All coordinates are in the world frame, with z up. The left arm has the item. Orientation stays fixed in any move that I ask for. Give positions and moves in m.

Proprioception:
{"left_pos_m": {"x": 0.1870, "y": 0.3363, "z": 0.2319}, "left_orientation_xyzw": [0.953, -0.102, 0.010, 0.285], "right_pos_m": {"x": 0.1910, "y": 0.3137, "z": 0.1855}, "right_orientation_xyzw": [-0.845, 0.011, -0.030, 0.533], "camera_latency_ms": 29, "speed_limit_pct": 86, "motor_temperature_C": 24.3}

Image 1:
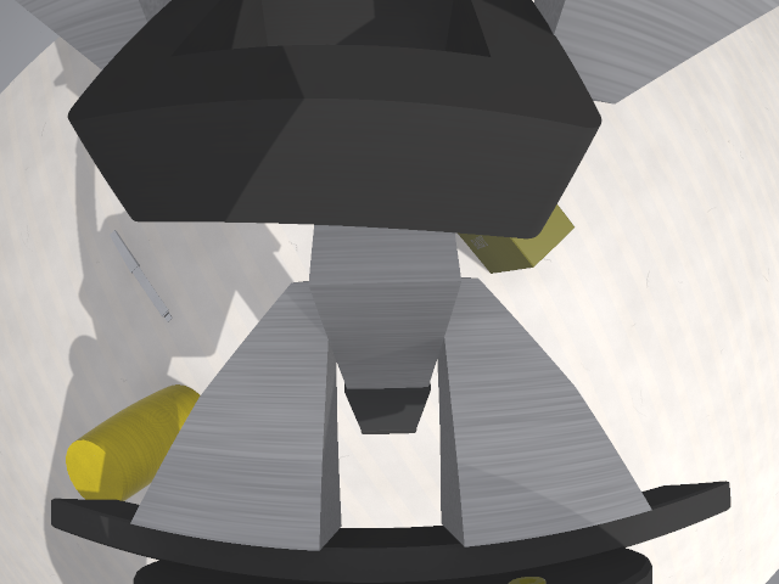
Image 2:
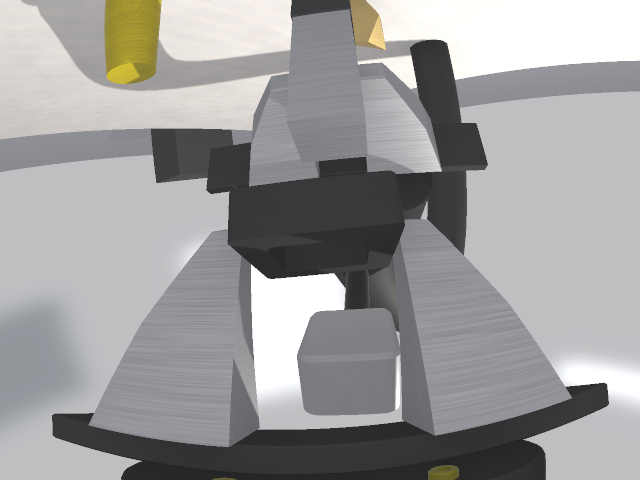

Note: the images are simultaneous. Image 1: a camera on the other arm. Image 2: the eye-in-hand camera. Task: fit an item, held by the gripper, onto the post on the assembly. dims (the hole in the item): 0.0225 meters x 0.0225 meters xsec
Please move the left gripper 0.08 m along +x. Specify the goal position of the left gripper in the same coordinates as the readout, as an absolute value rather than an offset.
{"x": 0.2670, "y": 0.3363, "z": 0.2319}

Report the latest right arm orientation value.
[-0.845, 0.011, -0.030, 0.533]
